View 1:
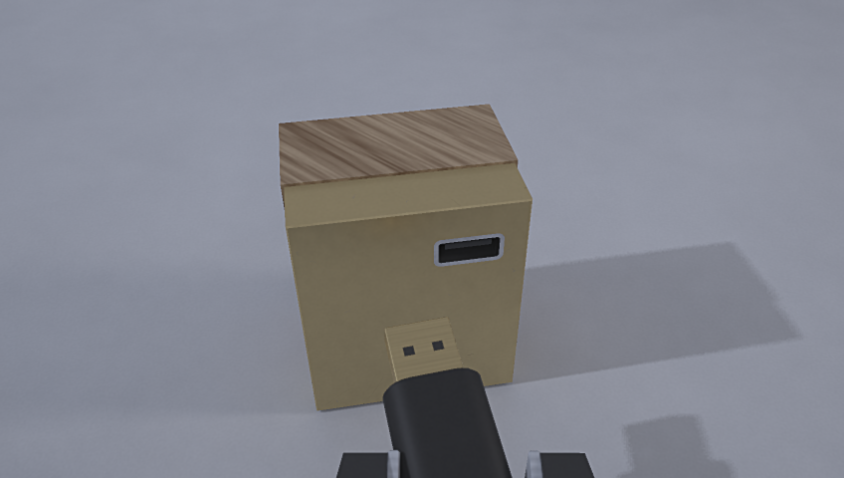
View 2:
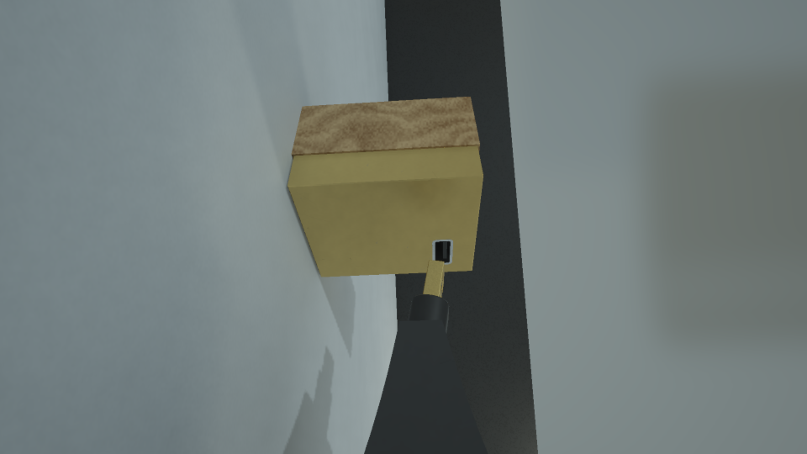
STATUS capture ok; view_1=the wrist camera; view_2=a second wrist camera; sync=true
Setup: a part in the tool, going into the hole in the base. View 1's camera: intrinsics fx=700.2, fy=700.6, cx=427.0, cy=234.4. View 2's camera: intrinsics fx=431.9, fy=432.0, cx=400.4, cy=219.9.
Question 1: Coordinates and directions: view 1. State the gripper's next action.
Swing the part's tail end 11.9° toward the viewer, pivoting on its tip. Shift the part 13.9 mm to the right. Then push it straight in.
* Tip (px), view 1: (416, 328)
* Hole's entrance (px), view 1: (469, 250)
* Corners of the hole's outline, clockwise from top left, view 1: (438, 243), (500, 236), (498, 256), (438, 263)
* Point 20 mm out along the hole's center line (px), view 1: (493, 321)
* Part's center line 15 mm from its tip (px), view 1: (435, 401)
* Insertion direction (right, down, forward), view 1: [-0.18, -0.62, 0.76]
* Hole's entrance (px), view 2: (442, 252)
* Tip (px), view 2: (436, 270)
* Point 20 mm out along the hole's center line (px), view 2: (447, 304)
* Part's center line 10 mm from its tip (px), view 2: (431, 301)
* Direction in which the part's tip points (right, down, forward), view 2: [0.18, -0.79, 0.58]
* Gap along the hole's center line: 16.3 mm
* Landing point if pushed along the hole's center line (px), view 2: (433, 227)
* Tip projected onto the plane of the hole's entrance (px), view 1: (403, 269)
